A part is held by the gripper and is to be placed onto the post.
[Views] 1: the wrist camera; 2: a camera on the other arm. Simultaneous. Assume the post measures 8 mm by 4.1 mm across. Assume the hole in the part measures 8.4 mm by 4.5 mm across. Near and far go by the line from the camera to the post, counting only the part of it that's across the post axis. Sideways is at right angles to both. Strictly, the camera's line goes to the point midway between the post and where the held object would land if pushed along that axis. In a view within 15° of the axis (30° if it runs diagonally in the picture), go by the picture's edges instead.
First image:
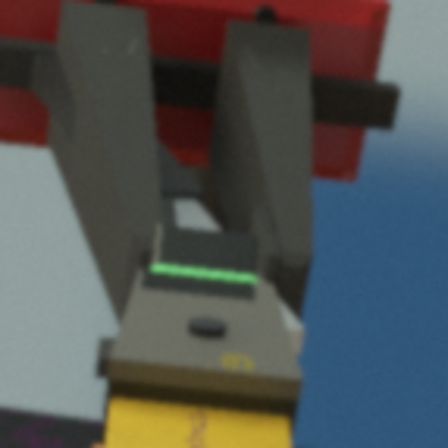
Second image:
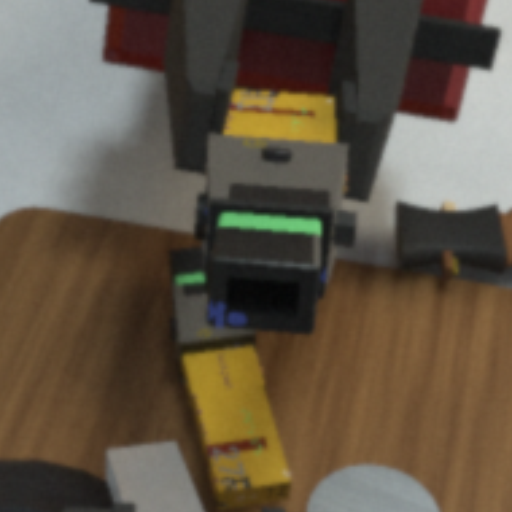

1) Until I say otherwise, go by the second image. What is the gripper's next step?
Tilt the part's tail end 16° left and 13° closer to the camera, pivoting on its leading end. Turn it 2° clockwise, as seen from its tail end. Move the part 20.5 mm left and 8.5 mm farther from the camera. Then guide it straight on.
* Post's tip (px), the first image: (275, 342)
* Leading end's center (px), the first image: (201, 259)
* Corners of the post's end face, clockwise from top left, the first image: (251, 330), (304, 328), (299, 355), (246, 357)
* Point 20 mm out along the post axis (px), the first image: (334, 416)
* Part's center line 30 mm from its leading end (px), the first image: (198, 393)
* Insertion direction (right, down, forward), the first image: [-0.31, -0.44, 0.84]
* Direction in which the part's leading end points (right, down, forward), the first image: [0.03, -0.50, 0.86]
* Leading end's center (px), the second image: (262, 297)
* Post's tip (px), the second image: (141, 460)
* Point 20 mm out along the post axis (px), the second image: (108, 369)
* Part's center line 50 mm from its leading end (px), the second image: (276, 166)
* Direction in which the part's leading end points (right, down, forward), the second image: [-0.10, 0.43, -0.90]
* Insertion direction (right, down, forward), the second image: [0.24, 0.51, -0.83]
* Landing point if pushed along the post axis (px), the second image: (280, 326)
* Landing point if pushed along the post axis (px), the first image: (184, 237)
